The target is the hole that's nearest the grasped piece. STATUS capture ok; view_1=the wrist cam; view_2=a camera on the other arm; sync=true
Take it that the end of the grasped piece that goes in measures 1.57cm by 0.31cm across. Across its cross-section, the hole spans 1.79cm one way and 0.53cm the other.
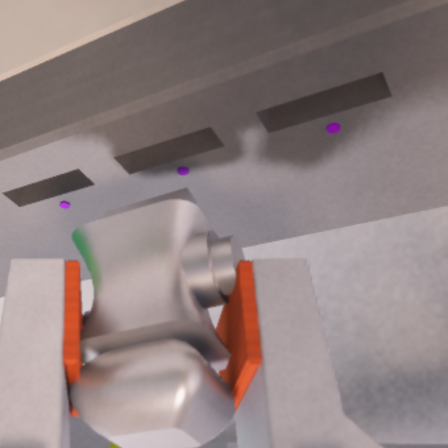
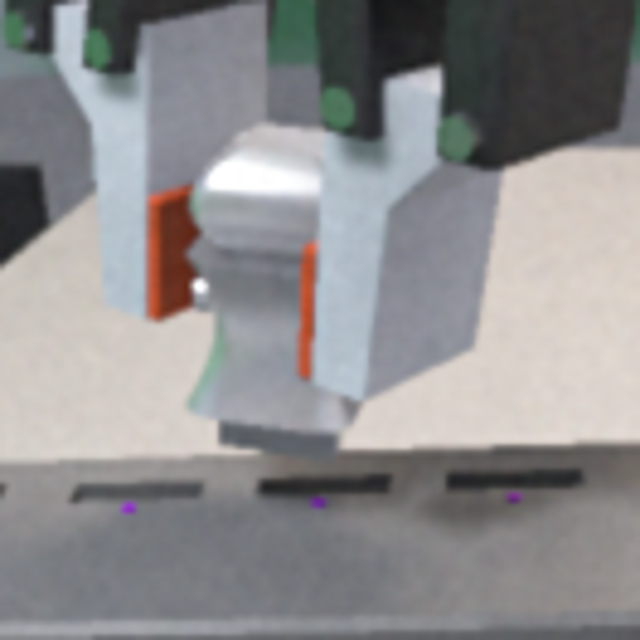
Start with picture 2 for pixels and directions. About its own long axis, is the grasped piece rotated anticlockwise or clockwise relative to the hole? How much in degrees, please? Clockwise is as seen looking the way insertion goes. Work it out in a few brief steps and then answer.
Across its tip, its midline runs from (223, 441) to (335, 456)
Matched to the hole, that would run from (221, 444) to (336, 453)
So it's rolled about 7° clockwise
Answer: clockwise, 7°
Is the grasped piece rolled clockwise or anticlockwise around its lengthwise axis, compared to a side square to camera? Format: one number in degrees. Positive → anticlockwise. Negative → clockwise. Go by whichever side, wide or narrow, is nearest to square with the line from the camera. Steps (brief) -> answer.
Across its tip, its midline runs from (223, 441) to (335, 456)
Square to the camera, that would run from (220, 447) to (337, 450)
So it's rolled about 13° clockwise
Answer: -13
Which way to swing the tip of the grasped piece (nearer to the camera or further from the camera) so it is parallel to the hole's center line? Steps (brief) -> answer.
If it were straight, the grasped piece would be seen about 65° from end-on
It's seen about 63° from end-on
Its back end leans 65 - 63 = 2° nearer to the camera, so its tip points further from the camera
Answer: nearer
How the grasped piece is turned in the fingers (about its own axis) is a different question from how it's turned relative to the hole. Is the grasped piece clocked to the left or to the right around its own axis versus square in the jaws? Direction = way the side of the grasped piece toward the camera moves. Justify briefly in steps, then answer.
Across its tip, its midline runs from (223, 441) to (335, 456)
Square in the fingers, that would run from (235, 430) to (323, 467)
So it's rolled about 27° to the right
Answer: right
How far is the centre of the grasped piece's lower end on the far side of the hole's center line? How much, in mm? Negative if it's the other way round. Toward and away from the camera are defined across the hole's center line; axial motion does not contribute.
-2.3
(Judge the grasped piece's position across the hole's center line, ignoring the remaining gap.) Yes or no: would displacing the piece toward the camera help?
No
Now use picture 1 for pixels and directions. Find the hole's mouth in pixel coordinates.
(167, 152)
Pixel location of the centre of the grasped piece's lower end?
(147, 204)
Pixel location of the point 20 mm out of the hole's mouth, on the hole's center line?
(157, 260)
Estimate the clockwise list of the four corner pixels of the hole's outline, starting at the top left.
(113, 157), (210, 126), (225, 146), (129, 174)
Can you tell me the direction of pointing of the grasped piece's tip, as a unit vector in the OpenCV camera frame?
[0.01, -0.91, 0.42]
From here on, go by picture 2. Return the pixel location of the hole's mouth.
(323, 485)
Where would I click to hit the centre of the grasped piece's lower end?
(279, 448)
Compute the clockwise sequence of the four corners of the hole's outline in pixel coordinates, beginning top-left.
(258, 478), (392, 474), (389, 492), (253, 496)
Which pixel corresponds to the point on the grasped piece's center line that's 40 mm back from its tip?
(288, 147)
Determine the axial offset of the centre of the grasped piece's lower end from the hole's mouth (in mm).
7.0 mm
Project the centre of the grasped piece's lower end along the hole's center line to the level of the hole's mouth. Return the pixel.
(284, 497)
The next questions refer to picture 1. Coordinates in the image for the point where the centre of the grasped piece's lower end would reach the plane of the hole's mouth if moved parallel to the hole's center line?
(151, 169)
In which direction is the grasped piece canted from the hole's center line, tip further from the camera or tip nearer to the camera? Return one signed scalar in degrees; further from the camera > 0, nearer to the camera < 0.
3
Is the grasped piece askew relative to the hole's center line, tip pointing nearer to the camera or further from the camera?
further
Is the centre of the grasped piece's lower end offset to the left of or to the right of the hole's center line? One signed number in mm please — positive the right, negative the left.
-2.4
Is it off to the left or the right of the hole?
left
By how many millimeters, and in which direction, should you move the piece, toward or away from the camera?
5.2 mm toward the camera
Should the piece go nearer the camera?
Yes
